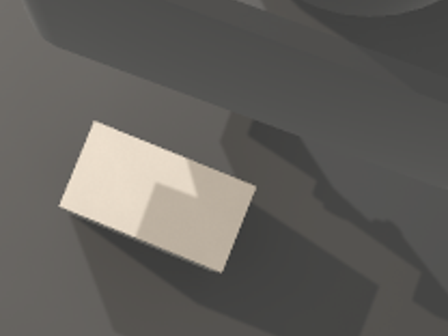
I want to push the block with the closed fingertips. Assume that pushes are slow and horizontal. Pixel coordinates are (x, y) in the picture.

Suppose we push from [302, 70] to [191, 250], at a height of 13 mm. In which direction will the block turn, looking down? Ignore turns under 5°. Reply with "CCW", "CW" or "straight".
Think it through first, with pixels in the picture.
In the picture, it goes mostly down.
The center of mass is at [156, 200].
The push's line passes right of the center of mass.
Pushing down, right of the center of mass, turns it clockwise.
Answer: CW
